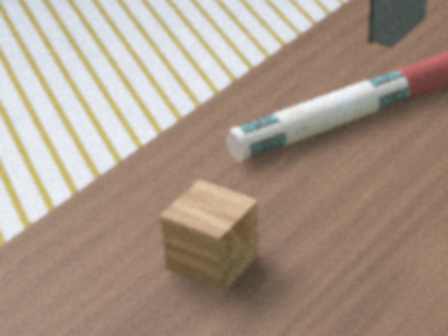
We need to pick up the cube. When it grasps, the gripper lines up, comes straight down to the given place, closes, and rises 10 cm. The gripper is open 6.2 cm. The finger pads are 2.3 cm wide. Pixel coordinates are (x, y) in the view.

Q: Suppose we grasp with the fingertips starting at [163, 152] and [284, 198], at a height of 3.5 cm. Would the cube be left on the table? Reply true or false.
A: true
